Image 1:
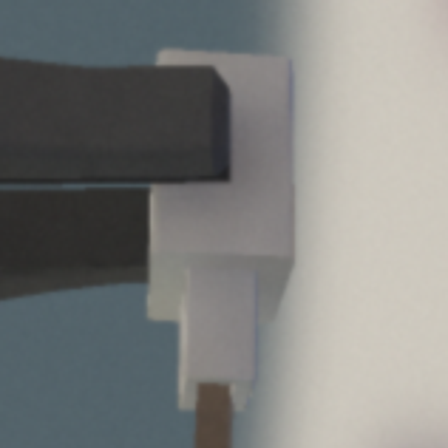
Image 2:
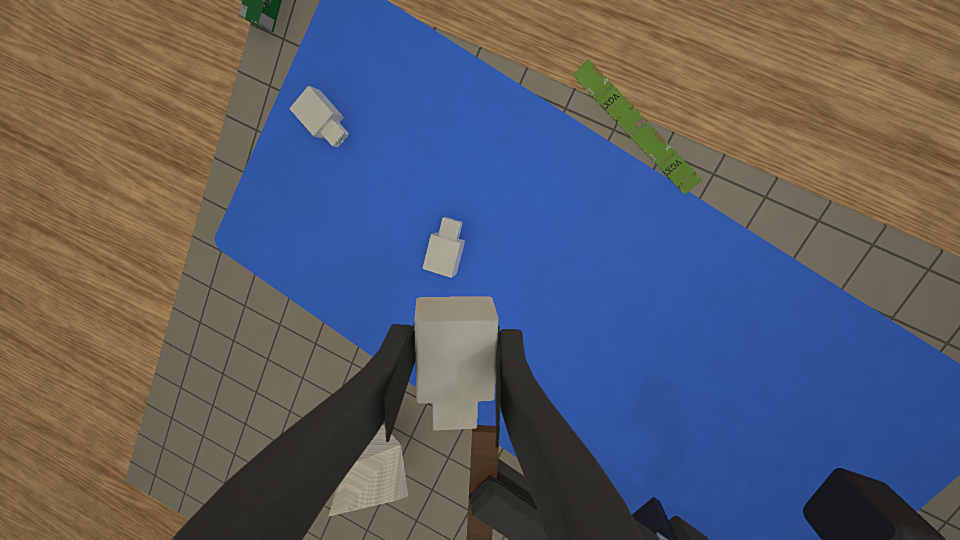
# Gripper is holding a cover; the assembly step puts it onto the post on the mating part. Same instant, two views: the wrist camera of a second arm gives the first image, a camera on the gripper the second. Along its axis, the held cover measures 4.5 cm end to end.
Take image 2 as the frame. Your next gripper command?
Twist the cover 8° clockwise, as seen from its back end. Move the cover 11.6 mm right and 0.5 mm farther from the camera. Then guide it straight on.

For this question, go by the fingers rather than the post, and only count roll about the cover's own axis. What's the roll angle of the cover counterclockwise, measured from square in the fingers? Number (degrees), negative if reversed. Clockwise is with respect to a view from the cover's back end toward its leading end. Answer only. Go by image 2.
8
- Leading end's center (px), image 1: (216, 395)
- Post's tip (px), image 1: (215, 394)
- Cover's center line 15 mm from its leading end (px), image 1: (217, 291)
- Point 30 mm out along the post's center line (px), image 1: (224, 175)
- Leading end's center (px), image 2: (454, 421)
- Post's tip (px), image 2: (486, 428)
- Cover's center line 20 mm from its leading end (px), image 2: (454, 373)
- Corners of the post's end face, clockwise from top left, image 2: (472, 424), (499, 426), (499, 433), (472, 431)
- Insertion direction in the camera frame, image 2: [-0.05, 0.95, 0.31]
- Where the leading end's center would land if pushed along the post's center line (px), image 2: (454, 428)
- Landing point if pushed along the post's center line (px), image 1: (215, 417)
